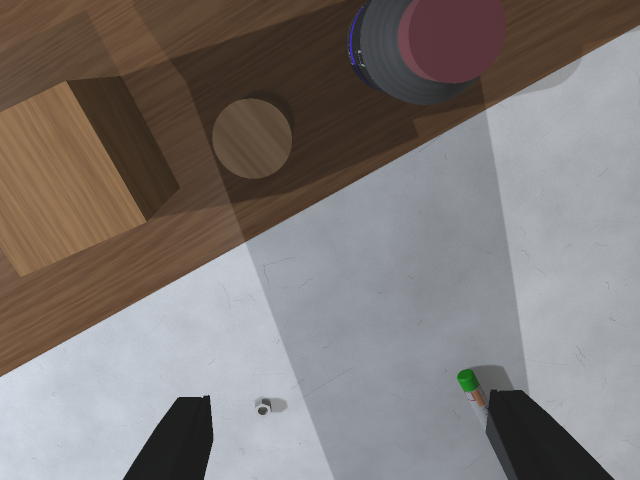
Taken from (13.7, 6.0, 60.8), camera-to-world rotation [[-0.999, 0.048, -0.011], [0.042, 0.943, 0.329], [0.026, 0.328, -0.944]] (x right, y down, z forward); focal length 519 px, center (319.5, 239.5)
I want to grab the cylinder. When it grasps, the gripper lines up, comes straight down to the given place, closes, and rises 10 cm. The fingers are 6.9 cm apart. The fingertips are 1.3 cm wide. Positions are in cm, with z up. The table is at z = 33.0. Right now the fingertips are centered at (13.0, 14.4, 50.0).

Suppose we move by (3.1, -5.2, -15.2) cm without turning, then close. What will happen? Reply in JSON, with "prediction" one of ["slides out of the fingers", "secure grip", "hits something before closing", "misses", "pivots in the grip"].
{"prediction": "secure grip"}

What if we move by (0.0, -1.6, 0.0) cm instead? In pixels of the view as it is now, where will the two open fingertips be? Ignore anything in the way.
(204, 360) and (491, 354)

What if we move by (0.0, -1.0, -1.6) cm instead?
(218, 348) and (470, 344)

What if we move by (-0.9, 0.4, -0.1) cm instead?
(251, 424) and (521, 418)

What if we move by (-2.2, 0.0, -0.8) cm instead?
(299, 392) and (557, 386)
